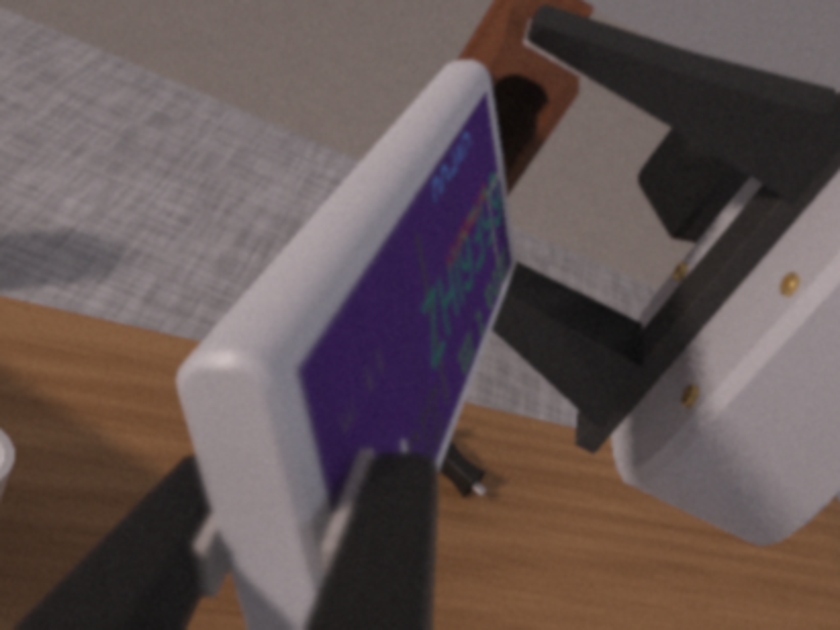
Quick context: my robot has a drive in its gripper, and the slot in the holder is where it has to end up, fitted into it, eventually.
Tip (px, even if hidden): (480, 170)

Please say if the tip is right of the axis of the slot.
Yes

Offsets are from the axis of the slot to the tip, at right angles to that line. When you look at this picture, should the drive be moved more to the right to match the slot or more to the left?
left

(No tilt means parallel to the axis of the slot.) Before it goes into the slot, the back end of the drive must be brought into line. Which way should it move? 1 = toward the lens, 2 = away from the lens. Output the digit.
2

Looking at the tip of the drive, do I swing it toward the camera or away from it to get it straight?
Toward
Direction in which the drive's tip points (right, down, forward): [0.08, -0.34, 0.94]

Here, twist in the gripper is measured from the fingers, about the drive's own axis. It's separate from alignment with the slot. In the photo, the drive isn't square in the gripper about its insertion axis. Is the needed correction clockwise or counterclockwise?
Clockwise

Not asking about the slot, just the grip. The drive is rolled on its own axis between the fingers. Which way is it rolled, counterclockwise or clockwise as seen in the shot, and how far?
Counterclockwise, 6°

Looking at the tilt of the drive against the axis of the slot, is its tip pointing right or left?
Right

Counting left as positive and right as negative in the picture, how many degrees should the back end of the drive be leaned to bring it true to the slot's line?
-7°
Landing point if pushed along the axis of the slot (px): (483, 159)
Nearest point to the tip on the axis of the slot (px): (470, 184)
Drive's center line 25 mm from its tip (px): (449, 226)

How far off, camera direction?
3 mm too close to the camera.

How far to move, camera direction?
3 mm away from the camera.

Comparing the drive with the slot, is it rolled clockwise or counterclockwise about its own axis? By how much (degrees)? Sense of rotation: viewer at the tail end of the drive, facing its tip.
39 degrees counterclockwise

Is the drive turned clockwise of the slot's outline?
No.
